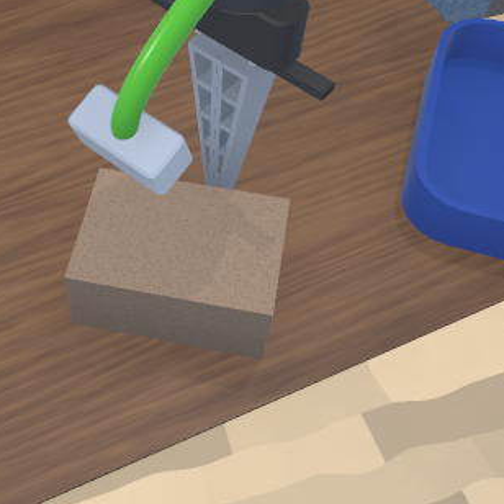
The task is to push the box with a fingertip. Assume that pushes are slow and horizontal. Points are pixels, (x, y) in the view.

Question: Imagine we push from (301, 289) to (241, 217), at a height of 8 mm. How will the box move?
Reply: It slides, and turns counterclockwise by about 30° (seen from above).
